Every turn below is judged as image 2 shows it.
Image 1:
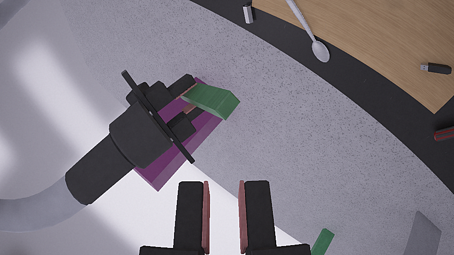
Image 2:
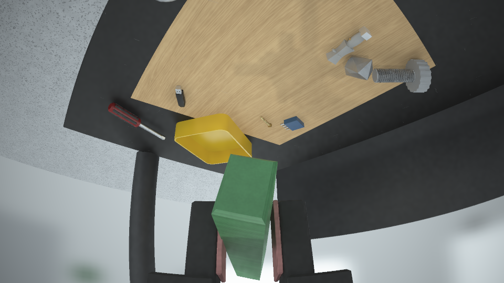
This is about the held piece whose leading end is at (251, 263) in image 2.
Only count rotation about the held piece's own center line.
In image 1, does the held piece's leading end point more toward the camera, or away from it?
Toward
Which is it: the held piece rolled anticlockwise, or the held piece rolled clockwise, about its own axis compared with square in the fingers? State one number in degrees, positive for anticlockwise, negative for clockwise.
-13
